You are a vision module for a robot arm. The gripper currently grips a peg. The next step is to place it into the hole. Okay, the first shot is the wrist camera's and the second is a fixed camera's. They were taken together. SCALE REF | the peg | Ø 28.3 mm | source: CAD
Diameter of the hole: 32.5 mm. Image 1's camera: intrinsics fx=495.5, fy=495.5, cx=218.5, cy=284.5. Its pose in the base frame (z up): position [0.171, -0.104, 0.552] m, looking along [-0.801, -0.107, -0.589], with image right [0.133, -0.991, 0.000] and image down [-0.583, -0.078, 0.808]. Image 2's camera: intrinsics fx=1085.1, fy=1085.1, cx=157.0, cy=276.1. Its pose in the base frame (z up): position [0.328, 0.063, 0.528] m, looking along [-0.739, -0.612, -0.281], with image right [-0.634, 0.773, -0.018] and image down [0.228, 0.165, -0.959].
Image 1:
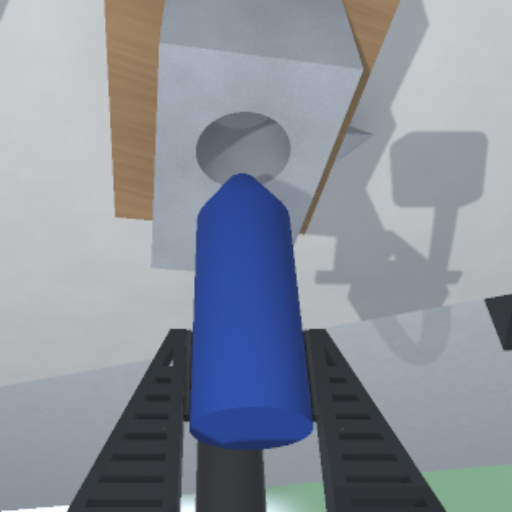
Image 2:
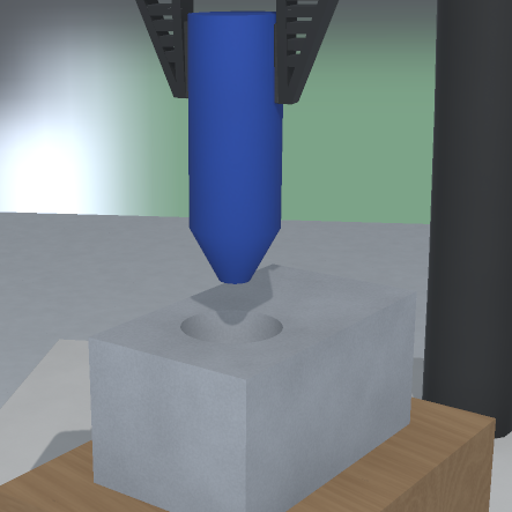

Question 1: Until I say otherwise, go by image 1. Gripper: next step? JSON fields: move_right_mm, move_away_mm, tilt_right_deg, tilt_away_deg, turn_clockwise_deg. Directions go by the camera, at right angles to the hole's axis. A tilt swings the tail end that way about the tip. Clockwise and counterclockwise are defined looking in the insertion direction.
{"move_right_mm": 0.9, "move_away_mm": -0.3, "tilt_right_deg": 0, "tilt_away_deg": 0, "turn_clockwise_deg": 0}
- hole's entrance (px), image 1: [243, 153]
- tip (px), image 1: [241, 184]
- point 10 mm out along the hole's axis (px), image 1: [243, 172]
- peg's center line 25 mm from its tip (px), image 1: [243, 243]
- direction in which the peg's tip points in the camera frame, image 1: [0.00, -0.81, 0.58]
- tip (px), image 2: [234, 279]
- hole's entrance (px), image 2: [231, 326]
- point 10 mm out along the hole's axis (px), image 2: [231, 296]
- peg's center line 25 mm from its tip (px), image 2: [235, 201]
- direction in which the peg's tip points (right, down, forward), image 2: [0.01, 0.96, 0.28]
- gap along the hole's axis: 15.5 mm
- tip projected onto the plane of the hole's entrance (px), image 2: [234, 326]
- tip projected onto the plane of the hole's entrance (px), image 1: [240, 153]
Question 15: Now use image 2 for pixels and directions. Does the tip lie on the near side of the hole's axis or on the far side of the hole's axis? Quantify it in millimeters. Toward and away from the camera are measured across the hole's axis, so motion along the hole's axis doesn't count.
0.1 mm to the near side
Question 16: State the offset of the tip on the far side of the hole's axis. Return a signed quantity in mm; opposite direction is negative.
-0.1
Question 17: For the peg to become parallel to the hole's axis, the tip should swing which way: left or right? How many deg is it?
0.2° right
